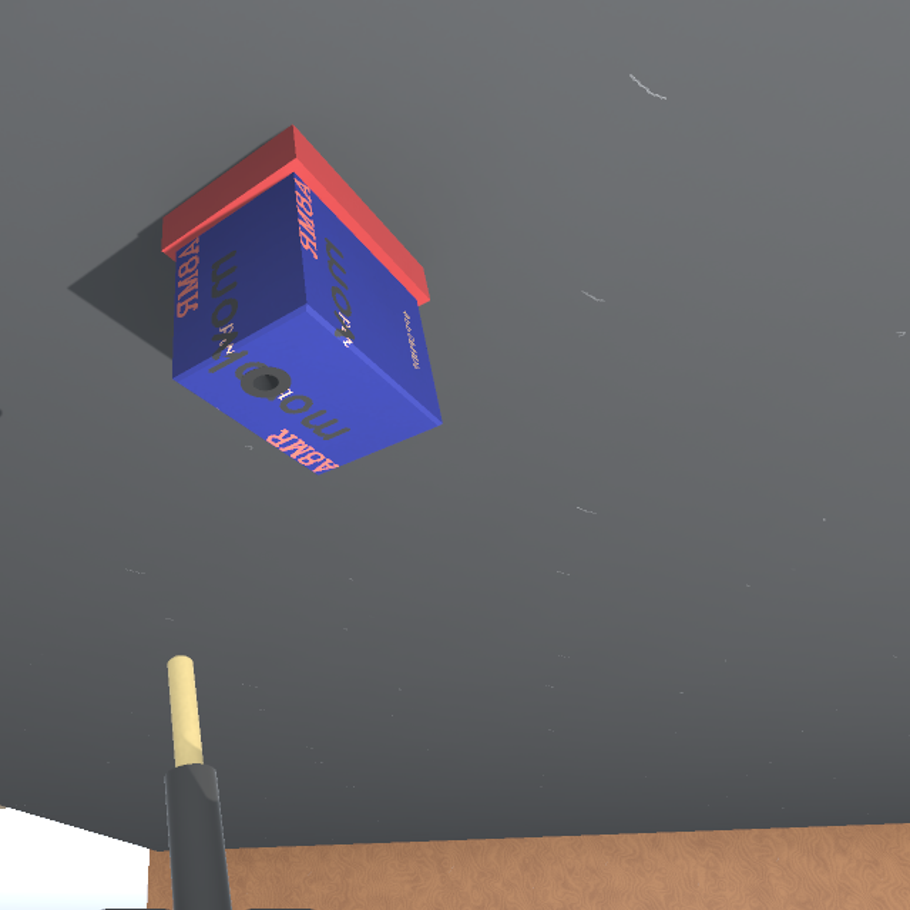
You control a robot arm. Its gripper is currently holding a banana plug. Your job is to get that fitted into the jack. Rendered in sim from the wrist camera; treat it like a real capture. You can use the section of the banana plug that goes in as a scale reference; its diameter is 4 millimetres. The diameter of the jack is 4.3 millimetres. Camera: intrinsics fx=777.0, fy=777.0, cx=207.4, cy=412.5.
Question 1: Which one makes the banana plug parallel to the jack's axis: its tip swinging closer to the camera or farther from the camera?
Closer
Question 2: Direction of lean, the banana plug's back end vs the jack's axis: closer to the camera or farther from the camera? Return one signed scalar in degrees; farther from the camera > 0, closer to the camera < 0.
-12.6
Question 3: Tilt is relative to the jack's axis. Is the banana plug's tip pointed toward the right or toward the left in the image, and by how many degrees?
Toward the left, 6.6°
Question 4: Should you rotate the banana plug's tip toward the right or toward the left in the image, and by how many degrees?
Toward the right, 6.6°
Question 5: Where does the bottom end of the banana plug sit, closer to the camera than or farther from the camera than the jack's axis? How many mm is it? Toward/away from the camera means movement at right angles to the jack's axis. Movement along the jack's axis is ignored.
Farther, 21.3 mm
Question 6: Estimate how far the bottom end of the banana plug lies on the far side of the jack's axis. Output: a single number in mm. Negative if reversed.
21.3
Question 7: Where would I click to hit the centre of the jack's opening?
(265, 382)
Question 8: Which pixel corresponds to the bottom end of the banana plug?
(179, 659)
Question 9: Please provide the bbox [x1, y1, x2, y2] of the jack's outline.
[252, 374, 279, 390]
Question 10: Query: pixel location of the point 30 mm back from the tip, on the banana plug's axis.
(198, 868)
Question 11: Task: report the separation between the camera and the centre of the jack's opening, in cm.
12.8 cm
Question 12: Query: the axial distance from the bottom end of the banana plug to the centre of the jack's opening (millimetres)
38.5 mm
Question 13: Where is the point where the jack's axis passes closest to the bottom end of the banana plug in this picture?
(278, 609)
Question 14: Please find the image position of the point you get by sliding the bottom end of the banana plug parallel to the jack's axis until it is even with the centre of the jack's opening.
(184, 452)
